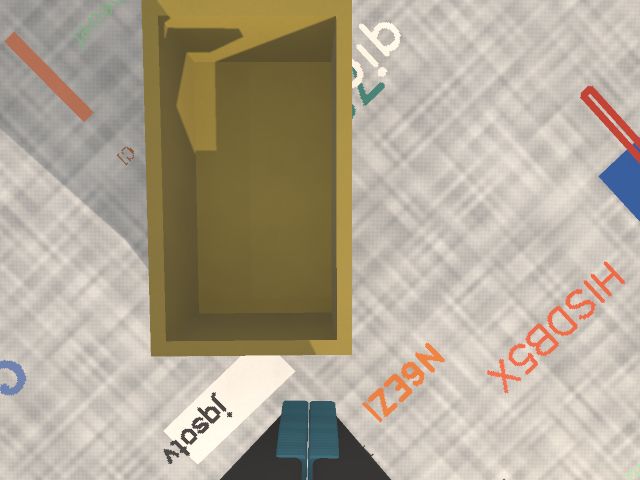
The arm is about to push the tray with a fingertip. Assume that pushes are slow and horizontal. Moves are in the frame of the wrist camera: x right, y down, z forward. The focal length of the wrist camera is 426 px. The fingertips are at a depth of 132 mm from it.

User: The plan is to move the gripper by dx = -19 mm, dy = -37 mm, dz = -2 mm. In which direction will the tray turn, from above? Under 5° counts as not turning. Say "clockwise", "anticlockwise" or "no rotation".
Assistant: clockwise

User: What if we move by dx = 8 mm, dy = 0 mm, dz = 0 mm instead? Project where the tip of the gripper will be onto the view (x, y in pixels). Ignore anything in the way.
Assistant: [334, 419]

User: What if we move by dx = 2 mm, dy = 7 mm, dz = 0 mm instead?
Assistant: [316, 442]

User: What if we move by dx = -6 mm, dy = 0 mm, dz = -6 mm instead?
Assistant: [288, 429]
